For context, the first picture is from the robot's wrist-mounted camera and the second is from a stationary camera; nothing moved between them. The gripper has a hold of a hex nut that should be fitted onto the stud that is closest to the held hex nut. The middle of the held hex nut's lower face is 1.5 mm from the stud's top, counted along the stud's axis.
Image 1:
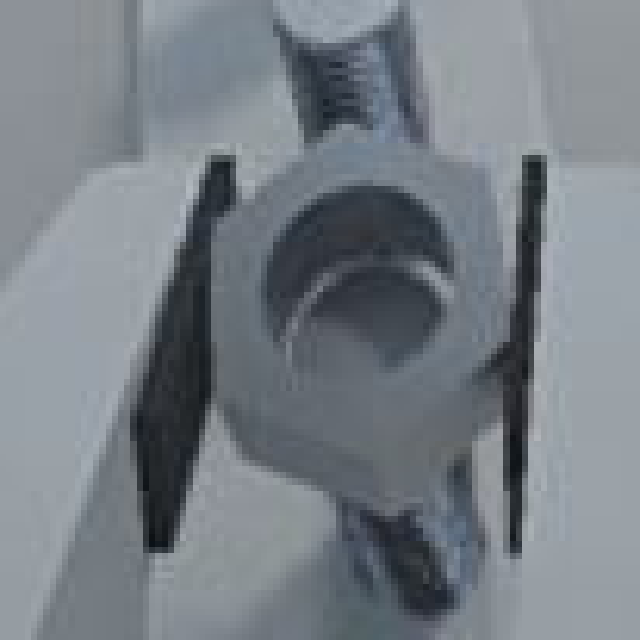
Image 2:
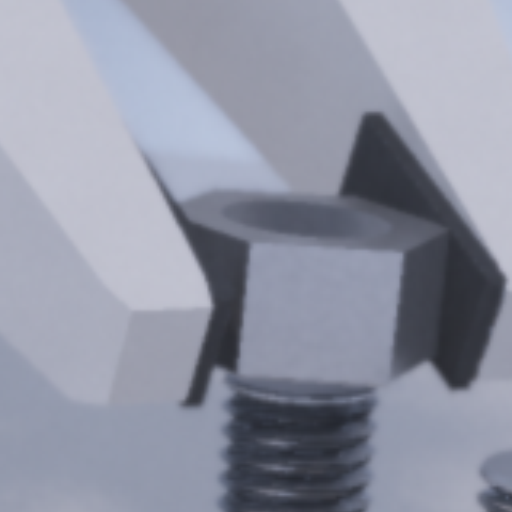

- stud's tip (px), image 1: (372, 343)
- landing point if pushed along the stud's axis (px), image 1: (379, 355)
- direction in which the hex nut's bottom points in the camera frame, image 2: [-0.08, 0.97, 0.23]

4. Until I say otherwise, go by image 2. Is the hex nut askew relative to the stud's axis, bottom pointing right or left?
left
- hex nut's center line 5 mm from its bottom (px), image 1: (365, 307)
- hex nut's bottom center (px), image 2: (291, 350)

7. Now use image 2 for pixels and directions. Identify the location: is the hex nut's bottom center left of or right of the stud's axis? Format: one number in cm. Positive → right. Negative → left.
-0.07
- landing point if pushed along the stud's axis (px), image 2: (290, 374)
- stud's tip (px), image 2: (301, 376)
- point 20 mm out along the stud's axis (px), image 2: (321, 61)
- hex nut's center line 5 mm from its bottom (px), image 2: (300, 273)
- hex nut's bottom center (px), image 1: (376, 344)
